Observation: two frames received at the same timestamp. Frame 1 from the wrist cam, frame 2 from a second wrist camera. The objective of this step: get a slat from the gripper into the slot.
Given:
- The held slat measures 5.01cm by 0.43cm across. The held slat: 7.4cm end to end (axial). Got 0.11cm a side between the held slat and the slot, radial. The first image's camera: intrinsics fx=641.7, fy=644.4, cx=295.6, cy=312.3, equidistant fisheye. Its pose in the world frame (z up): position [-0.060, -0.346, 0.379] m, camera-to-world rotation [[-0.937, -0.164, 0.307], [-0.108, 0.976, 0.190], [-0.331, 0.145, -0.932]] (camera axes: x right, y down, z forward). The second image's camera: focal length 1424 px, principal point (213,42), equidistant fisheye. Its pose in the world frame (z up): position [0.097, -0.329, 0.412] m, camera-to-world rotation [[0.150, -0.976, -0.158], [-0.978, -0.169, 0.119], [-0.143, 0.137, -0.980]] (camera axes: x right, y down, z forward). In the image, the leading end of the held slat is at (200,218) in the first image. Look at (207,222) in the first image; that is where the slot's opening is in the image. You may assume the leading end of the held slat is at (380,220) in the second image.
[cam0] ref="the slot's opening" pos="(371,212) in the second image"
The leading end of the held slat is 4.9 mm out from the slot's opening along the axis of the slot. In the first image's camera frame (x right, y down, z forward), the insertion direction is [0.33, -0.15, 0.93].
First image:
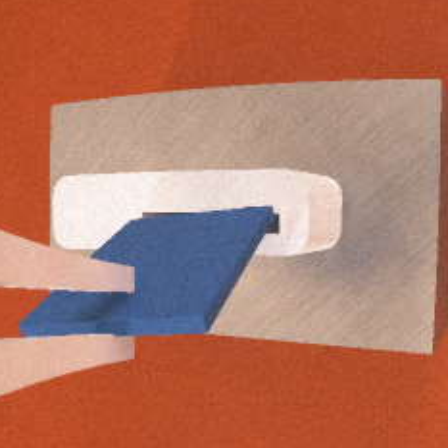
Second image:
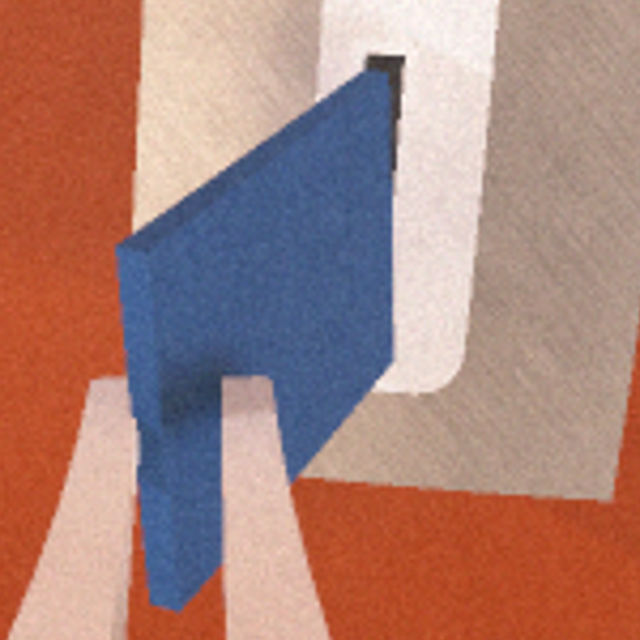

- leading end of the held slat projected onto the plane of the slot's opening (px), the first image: (207,218)
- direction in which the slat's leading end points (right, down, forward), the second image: [0.47, -0.25, 0.85]
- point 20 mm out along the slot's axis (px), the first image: (177,223)

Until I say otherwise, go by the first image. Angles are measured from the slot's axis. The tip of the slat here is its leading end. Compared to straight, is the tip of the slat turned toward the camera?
No

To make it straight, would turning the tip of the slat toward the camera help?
Yes
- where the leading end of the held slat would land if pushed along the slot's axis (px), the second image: (380,213)

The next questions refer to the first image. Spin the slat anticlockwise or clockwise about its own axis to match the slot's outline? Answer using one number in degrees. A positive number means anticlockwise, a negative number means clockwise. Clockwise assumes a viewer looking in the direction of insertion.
-4.4

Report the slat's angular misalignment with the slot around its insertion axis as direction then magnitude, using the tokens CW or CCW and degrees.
CCW 4.4
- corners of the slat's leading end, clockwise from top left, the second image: (363,69), (389,71), (394,361), (370,357)

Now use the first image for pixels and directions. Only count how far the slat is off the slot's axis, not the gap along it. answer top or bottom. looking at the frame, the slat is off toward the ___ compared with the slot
top
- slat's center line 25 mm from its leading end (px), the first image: (174,247)

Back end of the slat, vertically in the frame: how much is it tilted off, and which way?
19.6°, down
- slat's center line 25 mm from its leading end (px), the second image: (316,282)
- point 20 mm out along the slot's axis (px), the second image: (367,246)

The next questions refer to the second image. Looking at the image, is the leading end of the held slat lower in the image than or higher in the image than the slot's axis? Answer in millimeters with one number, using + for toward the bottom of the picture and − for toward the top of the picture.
0.1
